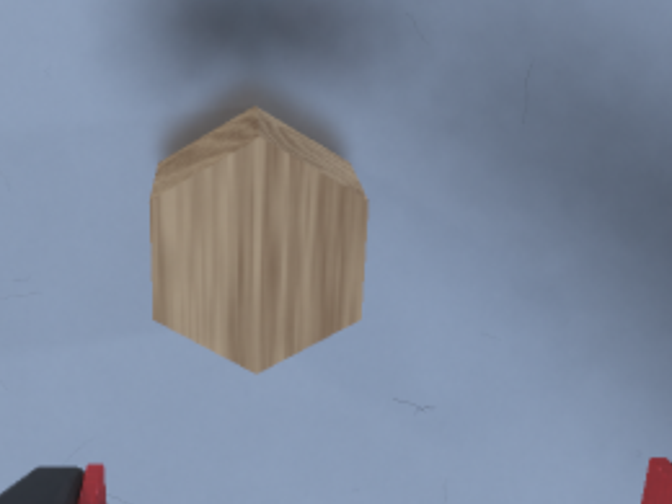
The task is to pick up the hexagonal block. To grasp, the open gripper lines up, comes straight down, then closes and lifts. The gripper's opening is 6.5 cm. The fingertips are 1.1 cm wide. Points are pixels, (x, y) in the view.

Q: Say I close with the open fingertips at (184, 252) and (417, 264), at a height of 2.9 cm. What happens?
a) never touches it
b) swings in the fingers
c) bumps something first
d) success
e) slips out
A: c
